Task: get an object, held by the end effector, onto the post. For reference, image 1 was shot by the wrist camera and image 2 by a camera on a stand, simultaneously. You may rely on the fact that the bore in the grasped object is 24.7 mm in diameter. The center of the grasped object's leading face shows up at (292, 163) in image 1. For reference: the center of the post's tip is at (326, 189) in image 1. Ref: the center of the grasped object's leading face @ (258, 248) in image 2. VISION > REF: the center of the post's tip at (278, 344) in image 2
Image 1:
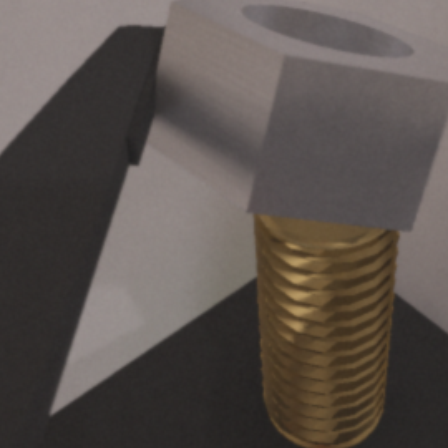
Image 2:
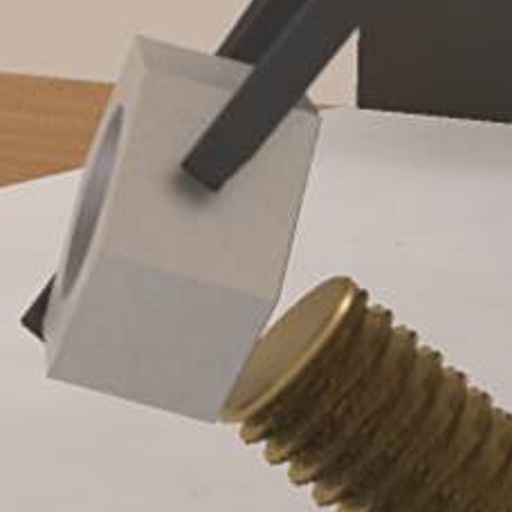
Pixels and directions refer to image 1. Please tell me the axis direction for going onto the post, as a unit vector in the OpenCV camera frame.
[0.05, 0.80, 0.60]

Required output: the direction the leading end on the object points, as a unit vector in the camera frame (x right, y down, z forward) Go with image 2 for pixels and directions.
[0.96, 0.27, -0.06]

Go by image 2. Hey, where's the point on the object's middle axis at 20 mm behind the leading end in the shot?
(95, 203)

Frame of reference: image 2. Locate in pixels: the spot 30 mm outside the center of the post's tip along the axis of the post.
(88, 182)

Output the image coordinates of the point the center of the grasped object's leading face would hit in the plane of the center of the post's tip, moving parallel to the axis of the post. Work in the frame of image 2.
(320, 301)

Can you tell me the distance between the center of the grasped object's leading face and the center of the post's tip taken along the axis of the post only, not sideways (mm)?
10 mm

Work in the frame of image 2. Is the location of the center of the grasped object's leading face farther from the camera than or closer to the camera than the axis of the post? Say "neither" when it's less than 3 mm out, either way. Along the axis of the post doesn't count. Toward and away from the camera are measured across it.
neither

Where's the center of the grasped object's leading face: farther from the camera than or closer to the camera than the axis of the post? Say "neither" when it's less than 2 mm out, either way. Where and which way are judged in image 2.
neither

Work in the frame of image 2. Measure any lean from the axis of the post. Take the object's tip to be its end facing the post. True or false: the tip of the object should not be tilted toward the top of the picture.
True

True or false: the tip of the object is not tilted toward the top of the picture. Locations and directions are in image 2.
False

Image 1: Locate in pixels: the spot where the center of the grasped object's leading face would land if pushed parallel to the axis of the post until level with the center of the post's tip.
(293, 211)
